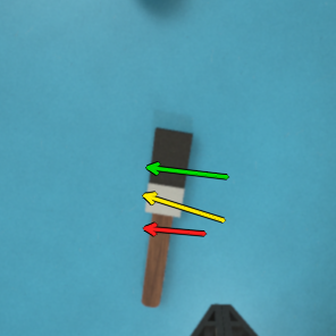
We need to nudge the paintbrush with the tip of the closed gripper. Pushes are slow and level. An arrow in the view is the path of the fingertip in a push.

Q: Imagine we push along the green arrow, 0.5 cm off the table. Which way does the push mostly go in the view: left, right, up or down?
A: left

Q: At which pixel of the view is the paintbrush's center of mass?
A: [162, 216]

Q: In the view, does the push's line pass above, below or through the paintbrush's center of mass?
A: Above it

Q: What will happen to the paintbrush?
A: It slides, and turns counterclockwise by about 25° (seen from above).
